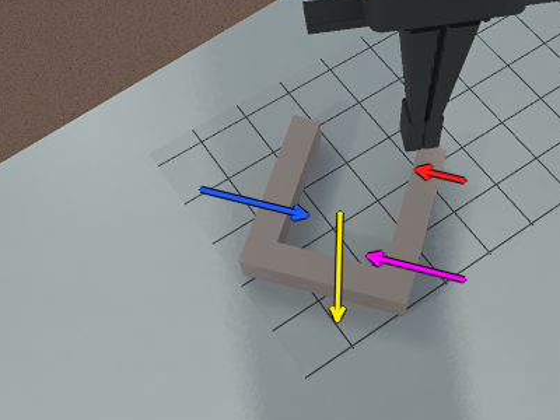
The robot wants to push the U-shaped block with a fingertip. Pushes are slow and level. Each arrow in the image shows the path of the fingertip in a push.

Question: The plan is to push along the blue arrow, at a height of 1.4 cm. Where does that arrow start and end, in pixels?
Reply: From (201, 189) to (305, 215)

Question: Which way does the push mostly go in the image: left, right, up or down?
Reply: right

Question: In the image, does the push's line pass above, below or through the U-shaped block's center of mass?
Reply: Through it

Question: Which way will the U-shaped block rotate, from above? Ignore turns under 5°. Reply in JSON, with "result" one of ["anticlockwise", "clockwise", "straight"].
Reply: {"result": "straight"}
